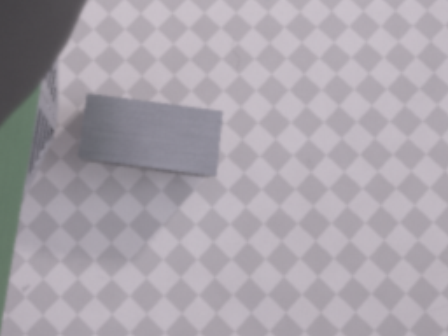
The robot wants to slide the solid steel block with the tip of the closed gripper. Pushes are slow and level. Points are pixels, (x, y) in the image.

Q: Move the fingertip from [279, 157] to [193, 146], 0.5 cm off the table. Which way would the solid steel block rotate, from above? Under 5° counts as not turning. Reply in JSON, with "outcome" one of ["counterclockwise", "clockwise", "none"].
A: {"outcome": "none"}
